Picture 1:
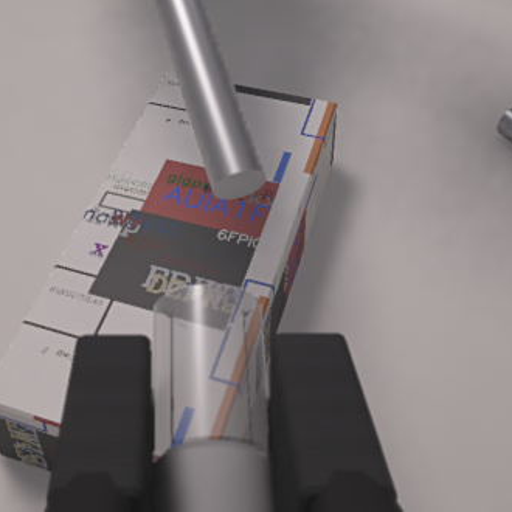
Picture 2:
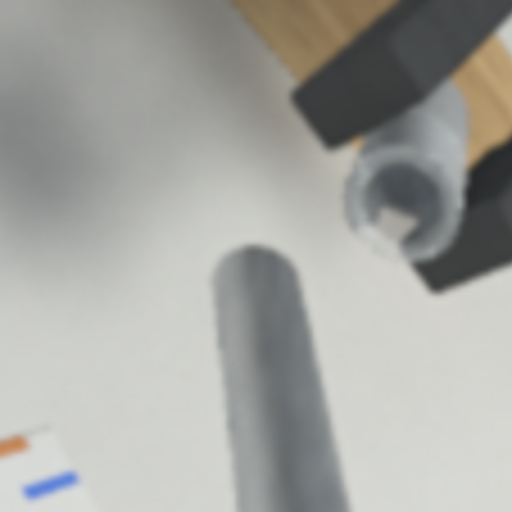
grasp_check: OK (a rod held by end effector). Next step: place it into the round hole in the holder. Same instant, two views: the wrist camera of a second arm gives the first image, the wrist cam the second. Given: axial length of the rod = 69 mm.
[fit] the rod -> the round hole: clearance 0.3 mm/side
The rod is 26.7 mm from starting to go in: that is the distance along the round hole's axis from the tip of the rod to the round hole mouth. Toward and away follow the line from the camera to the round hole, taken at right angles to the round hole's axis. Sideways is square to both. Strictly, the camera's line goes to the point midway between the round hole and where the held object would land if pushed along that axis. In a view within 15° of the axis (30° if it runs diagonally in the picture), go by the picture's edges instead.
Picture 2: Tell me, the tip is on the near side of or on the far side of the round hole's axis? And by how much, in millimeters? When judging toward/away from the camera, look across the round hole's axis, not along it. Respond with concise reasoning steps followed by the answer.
Picture 2: tip at (256, 285), round hole at (402, 205)
Picture 1: tip at (239, 185), round hole at (207, 307)
Let g be the gap along the axis, d the offset away from picture 2's camera, and s the offset to the right in picture 2
s ≈ -11.3 mm
In picture 2 it looks 11.9 mm out along the axis: 0.27 g + 0.96 d + 0.13 s = 11.9
In picture 1 it looks 18.7 mm out along the axis: 0.9 g - 0.37 d + 0.25 s = 18.7
Solving: g = 26.6 mm, d = 6.5 mm
So: far side, 6.5 mm

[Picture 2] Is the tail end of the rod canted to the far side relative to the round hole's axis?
yes

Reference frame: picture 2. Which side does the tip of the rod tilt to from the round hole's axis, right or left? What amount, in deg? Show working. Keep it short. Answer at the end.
Tip at (256, 285)
30 mm back along its center line: (283, 446)
If it were straight, that would be at (198, 401)
The difference has a component of 94.6 px right
At about 12.55 px/mm, that's 94.6 / 12.55 = 7.5 mm
Its tail end leans asin(7.5 / 30) = 14° that way, so its tip points left
So: left, 14°
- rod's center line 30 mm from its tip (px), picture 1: (191, 40)
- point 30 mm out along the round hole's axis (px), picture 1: (201, 124)
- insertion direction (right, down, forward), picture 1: [0.00, 0.77, -0.64]
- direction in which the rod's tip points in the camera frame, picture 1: [0.24, 0.80, -0.55]
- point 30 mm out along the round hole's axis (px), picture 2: (382, 285)
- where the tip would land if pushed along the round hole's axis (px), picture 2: (292, 214)
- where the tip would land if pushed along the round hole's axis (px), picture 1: (249, 344)

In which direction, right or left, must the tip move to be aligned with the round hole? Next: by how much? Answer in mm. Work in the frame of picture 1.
left, 5.4 mm
